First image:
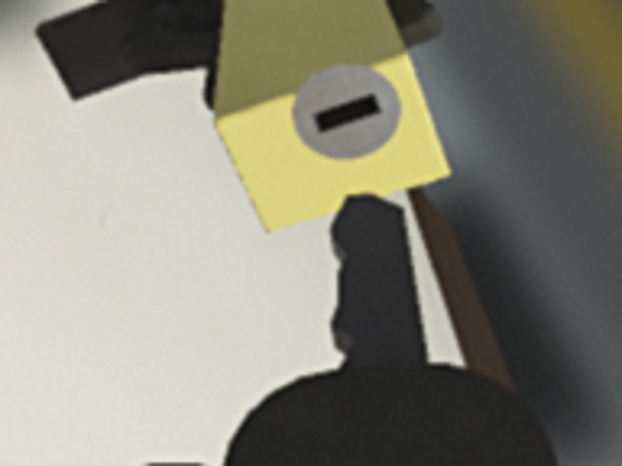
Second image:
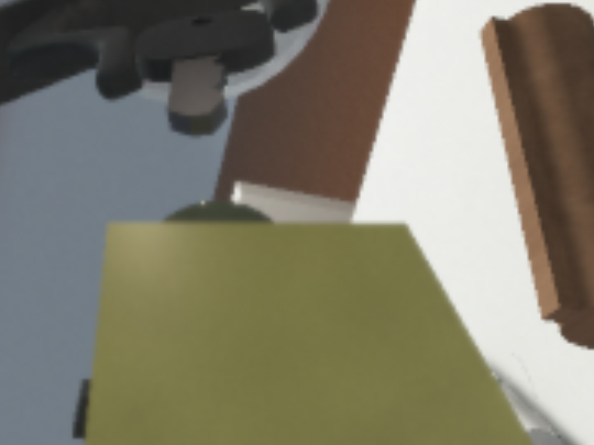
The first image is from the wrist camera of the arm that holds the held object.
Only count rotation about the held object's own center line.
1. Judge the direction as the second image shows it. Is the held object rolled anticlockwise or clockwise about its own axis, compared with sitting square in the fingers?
Clockwise

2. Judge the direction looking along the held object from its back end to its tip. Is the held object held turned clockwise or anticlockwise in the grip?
Anticlockwise
